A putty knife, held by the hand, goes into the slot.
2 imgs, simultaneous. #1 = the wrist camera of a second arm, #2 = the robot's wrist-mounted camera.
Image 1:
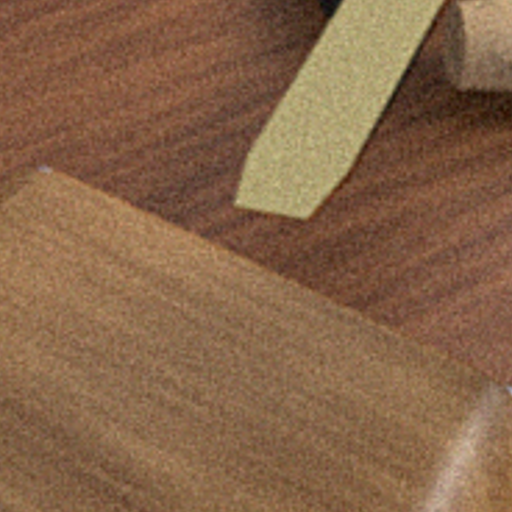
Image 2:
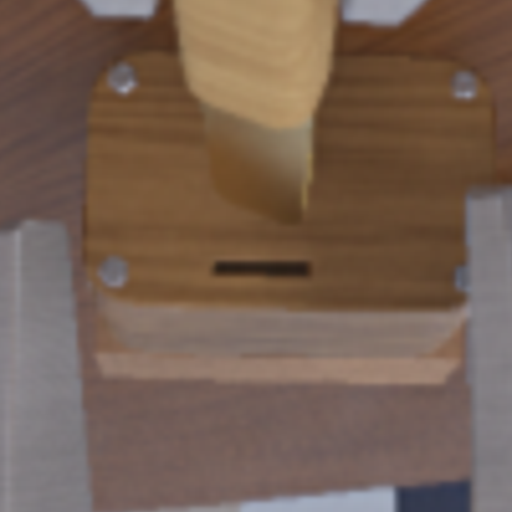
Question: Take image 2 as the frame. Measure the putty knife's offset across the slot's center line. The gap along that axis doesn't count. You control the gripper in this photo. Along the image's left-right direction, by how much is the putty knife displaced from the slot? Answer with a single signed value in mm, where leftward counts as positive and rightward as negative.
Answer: +1 mm
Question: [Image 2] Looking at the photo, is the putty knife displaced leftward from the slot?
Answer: Yes
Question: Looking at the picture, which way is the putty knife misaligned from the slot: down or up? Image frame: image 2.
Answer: Up
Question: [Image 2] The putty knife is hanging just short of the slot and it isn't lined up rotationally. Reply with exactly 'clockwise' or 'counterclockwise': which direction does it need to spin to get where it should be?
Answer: counterclockwise
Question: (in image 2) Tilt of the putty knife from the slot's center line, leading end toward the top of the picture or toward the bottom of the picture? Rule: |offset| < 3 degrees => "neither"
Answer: neither
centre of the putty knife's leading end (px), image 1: (270, 213)
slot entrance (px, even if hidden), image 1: (222, 279)
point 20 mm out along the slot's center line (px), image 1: (301, 157)
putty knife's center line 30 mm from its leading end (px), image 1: (367, 49)
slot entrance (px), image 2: (261, 267)
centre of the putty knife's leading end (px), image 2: (258, 212)
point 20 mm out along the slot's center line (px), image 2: (265, 239)
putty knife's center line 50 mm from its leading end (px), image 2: (257, 125)
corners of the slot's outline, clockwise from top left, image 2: (213, 259), (309, 261), (309, 275), (213, 273)
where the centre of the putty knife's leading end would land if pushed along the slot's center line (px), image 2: (256, 234)
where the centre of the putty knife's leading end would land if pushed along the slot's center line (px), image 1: (214, 301)
